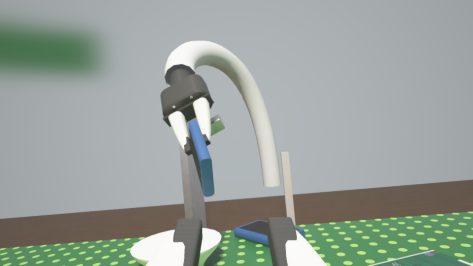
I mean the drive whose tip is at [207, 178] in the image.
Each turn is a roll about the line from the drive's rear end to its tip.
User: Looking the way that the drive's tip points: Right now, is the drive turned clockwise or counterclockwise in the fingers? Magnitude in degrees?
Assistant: 25° counterclockwise
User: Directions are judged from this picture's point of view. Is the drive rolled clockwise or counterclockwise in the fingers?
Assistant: Clockwise
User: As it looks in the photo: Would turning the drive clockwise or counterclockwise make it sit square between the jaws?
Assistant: Counterclockwise
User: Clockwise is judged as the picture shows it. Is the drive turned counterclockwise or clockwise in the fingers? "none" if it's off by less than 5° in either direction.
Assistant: Clockwise
